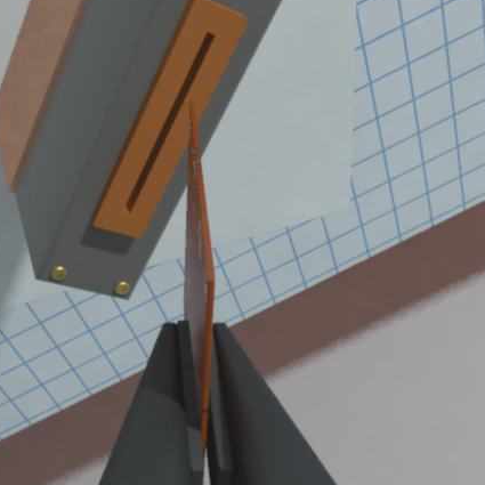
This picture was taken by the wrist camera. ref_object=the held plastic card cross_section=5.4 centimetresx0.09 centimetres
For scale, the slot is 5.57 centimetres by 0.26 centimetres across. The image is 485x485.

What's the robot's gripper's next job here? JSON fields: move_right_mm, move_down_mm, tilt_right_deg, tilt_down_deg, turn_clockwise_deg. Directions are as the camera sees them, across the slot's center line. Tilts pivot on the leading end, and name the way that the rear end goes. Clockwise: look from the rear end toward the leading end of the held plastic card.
{"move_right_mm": 3.4, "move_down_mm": -7.0, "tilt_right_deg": 16, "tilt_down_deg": 7, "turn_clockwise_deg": 24}
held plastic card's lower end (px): [188, 208]
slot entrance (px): [166, 129]
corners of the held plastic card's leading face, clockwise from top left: [189, 104], [193, 104], [186, 297], [183, 297]
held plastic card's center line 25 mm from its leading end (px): [190, 253]
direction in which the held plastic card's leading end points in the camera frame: [0.04, -0.50, 0.87]
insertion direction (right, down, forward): [-0.25, -0.58, 0.78]
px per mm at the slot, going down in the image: 3.4
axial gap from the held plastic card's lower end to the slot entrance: 32 mm
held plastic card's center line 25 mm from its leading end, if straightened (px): [222, 263]
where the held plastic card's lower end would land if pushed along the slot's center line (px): [153, 153]
